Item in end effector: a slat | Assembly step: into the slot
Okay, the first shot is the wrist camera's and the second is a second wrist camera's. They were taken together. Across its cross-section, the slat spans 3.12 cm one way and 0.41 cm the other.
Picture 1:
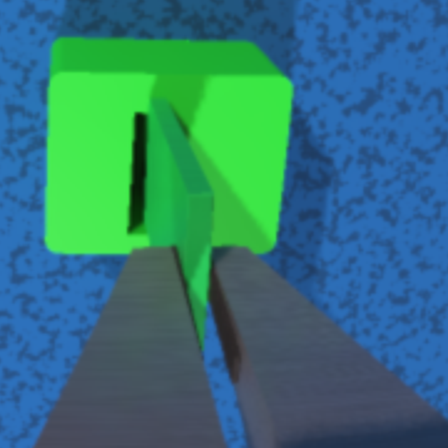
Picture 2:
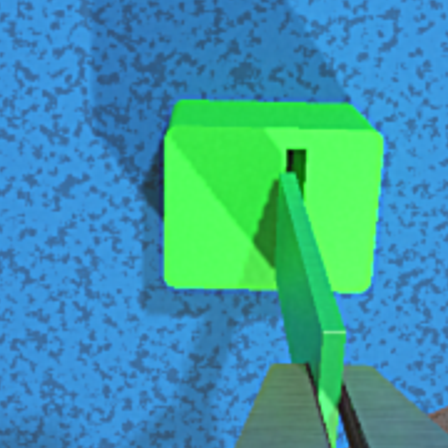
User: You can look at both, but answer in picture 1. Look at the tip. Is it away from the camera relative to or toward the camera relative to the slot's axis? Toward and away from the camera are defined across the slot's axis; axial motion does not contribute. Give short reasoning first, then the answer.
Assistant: Picture 1: tip at (155, 161), slot at (142, 175)
Picture 2: tip at (284, 224), slot at (293, 205)
Let g be the gap along the axis, d the offset away from picture 1's camera, and s the offset to the right in picture 1
s ≈ 4.0 mm
In picture 1 it looks -2.7 mm out along the axis: 0.39 g + 0.92 d - 0.02 s = -2.7
In picture 2 it looks 4.3 mm out along the axis: 0.35 g - 0.94 d - 0.06 s = 4.3
Solving: g = 2.5 mm, d = -3.9 mm
Final answer: toward
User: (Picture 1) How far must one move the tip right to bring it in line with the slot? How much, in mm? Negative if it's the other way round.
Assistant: -4.0
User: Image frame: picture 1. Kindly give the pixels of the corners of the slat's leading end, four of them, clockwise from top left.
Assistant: (148, 98), (165, 98), (161, 221), (144, 221)
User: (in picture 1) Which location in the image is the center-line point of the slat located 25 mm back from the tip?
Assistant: (165, 192)
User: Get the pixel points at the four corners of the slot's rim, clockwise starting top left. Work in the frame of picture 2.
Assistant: (286, 148), (307, 148), (300, 259), (280, 259)
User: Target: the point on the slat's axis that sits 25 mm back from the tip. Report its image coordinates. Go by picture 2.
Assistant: (295, 269)
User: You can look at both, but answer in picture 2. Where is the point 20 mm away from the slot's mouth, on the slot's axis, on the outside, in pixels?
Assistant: (302, 231)
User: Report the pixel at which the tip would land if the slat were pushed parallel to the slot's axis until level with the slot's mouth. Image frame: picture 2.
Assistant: (283, 221)
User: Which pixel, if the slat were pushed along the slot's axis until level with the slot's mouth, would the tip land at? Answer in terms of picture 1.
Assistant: (154, 157)
